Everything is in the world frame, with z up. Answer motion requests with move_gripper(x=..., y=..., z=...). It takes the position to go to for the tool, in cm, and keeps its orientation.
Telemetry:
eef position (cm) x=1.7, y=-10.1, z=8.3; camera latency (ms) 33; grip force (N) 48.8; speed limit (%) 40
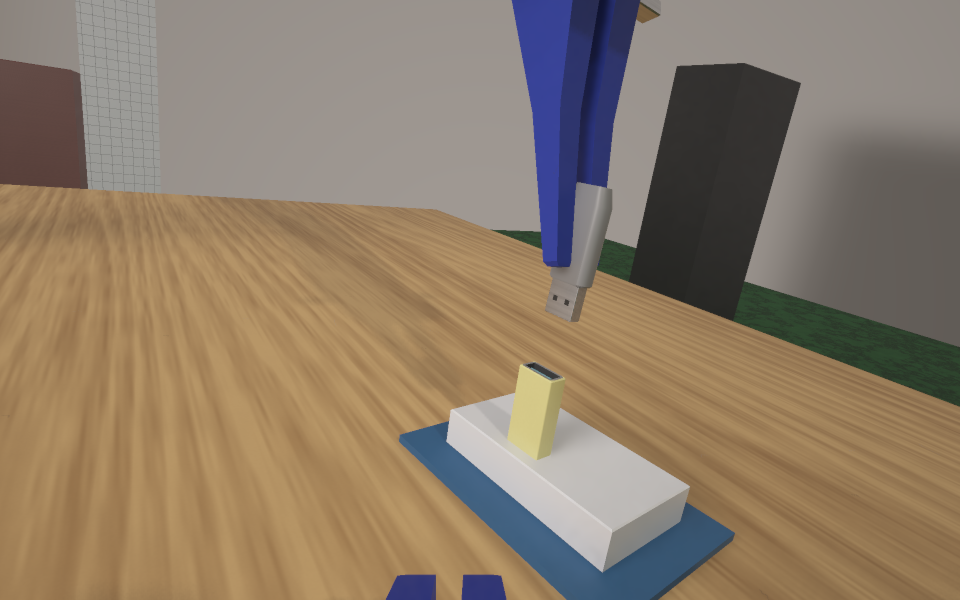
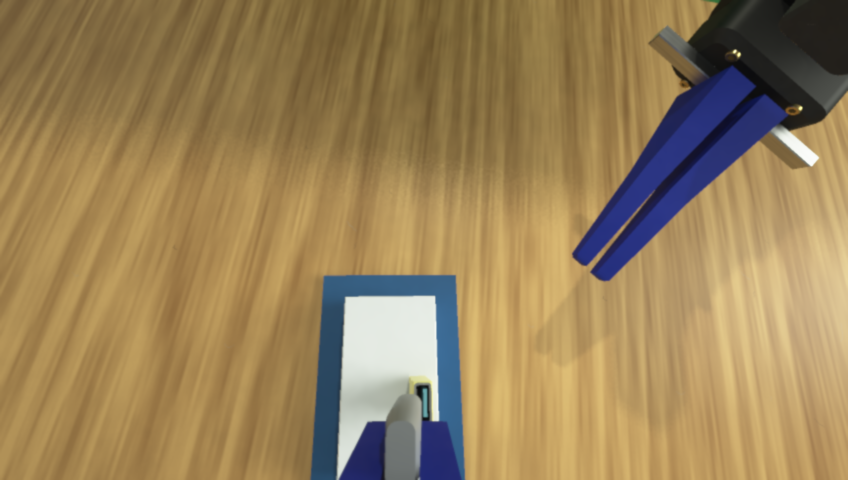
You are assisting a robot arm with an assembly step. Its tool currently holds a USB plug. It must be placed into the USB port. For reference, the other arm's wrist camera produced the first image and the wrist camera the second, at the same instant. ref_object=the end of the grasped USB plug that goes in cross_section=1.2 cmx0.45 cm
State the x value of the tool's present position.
1.7

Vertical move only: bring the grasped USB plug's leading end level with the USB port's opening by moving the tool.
move_gripper(x=1.7, y=-10.1, z=6.4)
